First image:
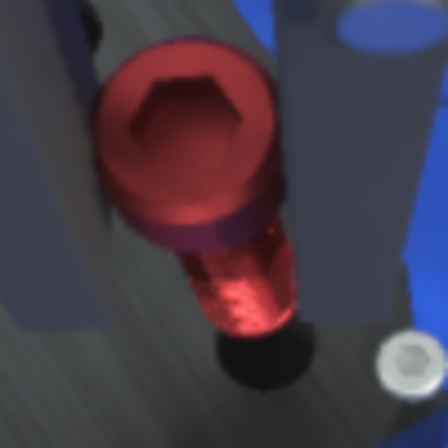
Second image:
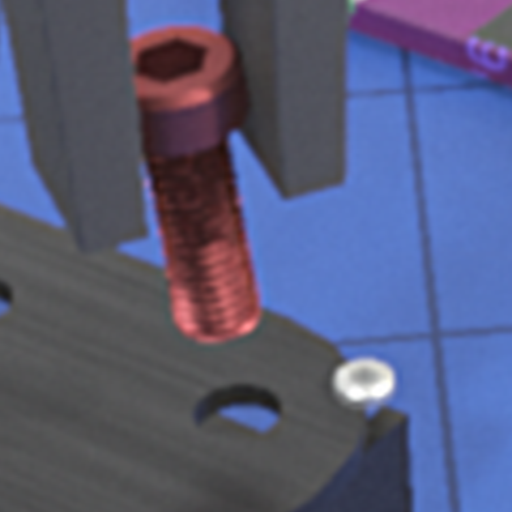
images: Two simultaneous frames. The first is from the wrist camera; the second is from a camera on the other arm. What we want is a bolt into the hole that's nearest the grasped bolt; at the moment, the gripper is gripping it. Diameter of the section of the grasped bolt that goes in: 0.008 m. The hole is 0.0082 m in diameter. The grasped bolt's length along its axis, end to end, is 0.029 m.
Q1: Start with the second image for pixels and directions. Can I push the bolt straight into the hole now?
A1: No. Tilt the bolt's tail end 4° right and 3° farther from the camera, pivoting on its leading end. Shift the bolt 0.8 mm right. Then slide it straight in.
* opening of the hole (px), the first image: (265, 343)
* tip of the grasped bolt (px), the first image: (249, 288)
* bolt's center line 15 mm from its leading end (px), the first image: (219, 211)
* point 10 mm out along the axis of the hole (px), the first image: (259, 297)
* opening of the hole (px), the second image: (237, 410)
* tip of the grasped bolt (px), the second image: (219, 316)
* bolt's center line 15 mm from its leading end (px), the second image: (194, 187)
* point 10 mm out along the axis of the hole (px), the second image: (229, 325)
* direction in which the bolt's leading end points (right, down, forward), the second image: [0.04, 0.82, 0.57]
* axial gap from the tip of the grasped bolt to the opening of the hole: 11.0 mm
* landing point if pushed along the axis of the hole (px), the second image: (228, 411)
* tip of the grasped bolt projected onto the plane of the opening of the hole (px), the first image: (256, 339)
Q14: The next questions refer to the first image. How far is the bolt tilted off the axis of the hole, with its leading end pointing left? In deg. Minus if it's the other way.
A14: -5
